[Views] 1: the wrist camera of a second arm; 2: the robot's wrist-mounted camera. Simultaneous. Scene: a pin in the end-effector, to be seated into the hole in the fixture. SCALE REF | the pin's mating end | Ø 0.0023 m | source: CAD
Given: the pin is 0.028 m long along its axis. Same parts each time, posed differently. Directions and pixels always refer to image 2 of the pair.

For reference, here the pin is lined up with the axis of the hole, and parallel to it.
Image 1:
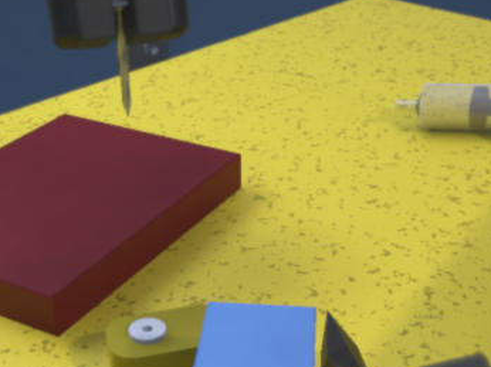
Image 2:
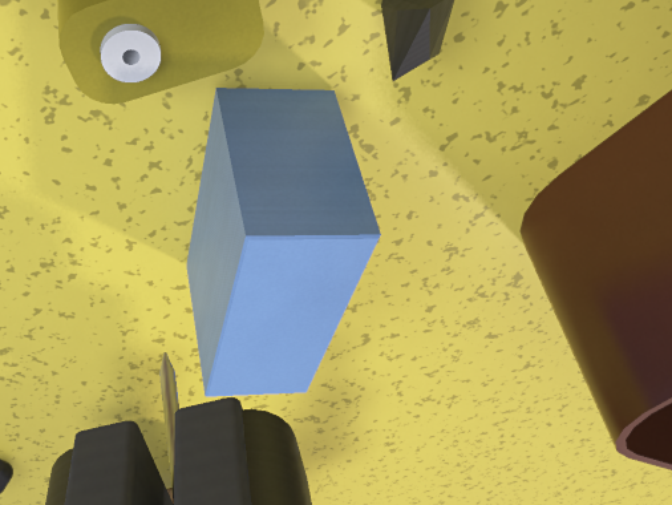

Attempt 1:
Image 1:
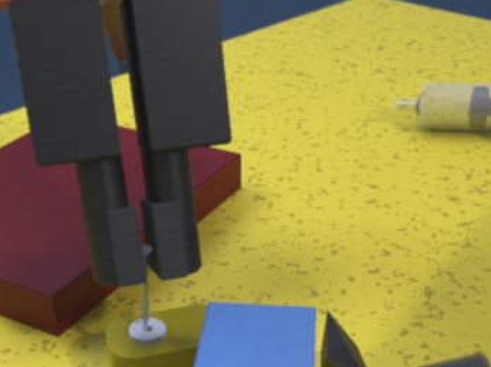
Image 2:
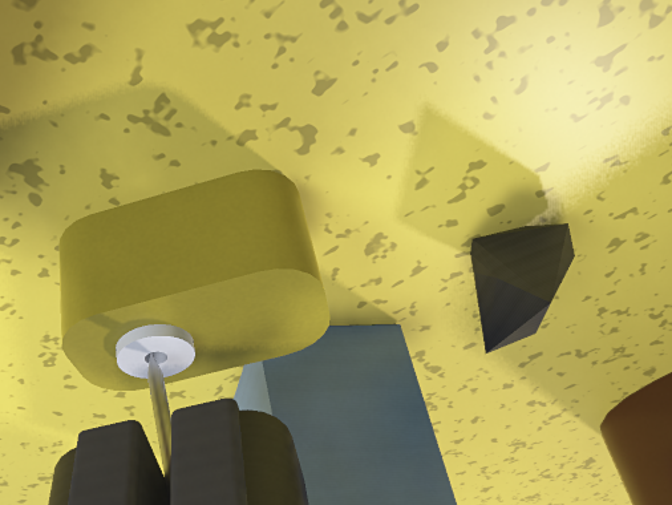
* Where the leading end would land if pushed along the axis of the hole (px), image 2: (151, 353)

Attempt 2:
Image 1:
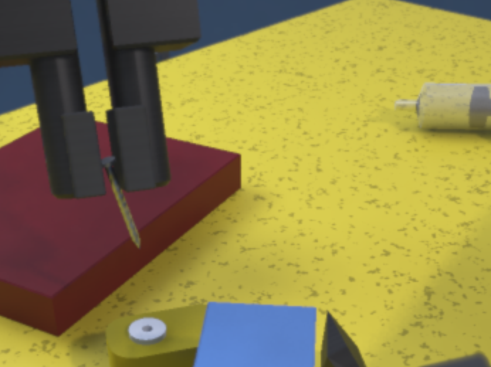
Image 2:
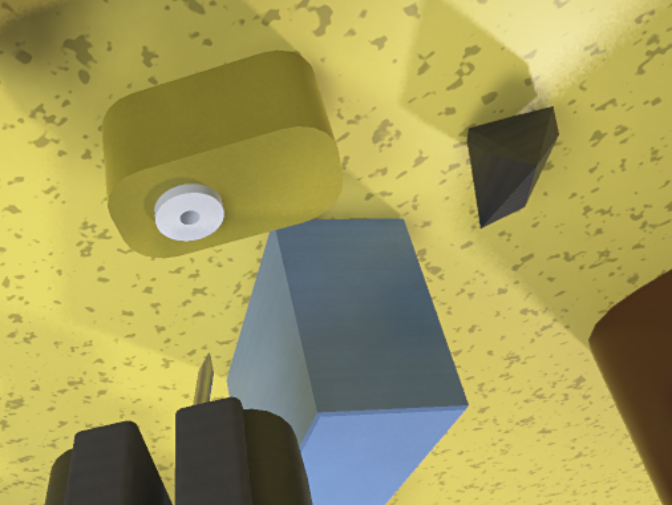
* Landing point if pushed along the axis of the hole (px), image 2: (187, 212)

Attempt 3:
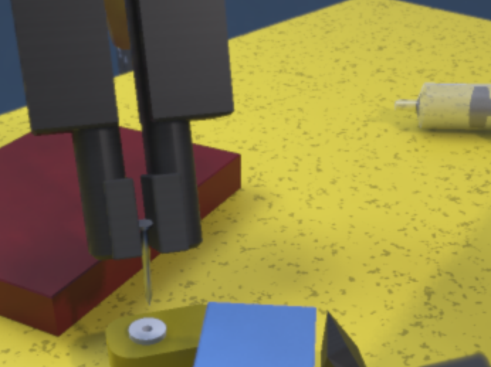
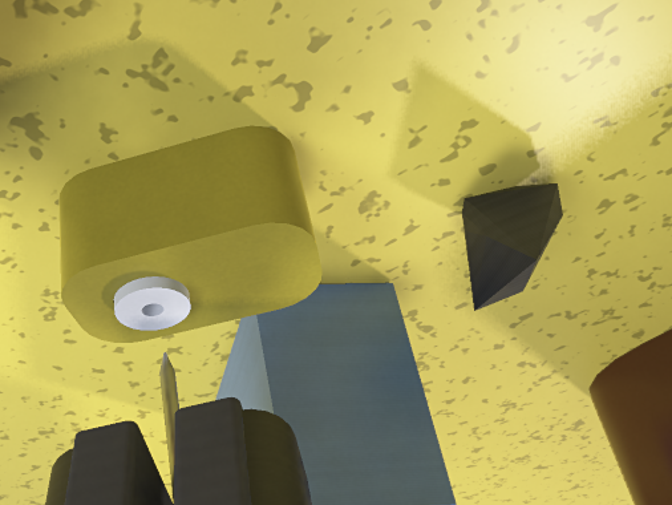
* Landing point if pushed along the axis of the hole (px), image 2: (160, 306)
